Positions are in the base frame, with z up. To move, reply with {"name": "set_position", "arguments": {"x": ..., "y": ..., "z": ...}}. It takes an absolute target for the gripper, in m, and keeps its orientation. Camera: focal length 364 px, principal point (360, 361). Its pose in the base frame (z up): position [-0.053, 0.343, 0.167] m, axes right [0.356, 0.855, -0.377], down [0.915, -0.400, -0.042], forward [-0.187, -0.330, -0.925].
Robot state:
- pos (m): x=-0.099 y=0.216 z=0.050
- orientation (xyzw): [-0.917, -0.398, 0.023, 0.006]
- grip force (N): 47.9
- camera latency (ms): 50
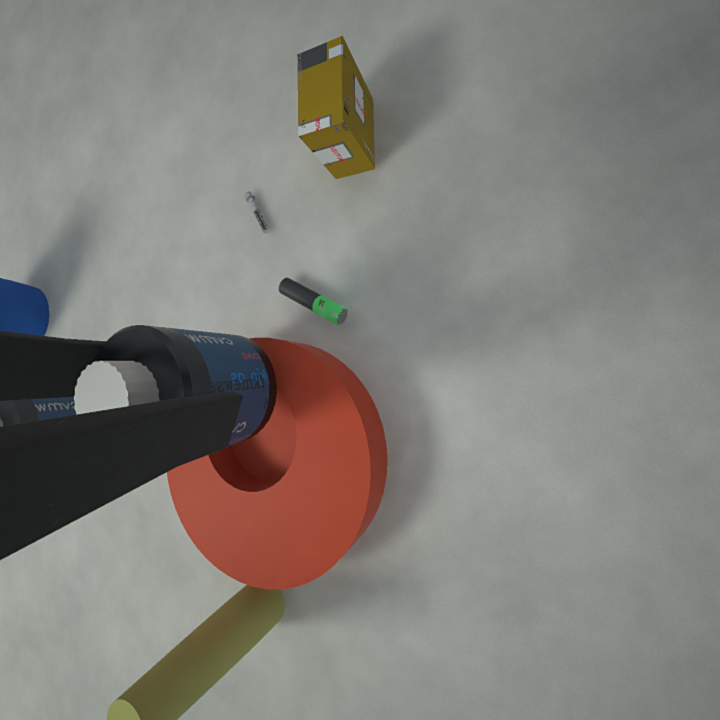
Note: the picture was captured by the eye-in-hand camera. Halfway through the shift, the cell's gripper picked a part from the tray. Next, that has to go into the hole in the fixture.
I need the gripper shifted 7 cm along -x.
{"name": "set_position", "arguments": {"x": -0.169, "y": 0.216, "z": 0.050}}

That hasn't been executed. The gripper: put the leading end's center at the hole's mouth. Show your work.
Now at x=-0.099 y=0.216 z=0.050
Move by x=0.025 y=-0.006 z=-0.007
x: -0.099 + 0.025 = -0.074
y: 0.216 - 0.006 = 0.210
z: 0.050 - 0.007 = 0.043
=> {"name": "set_position", "arguments": {"x": -0.074, "y": 0.210, "z": 0.043}}
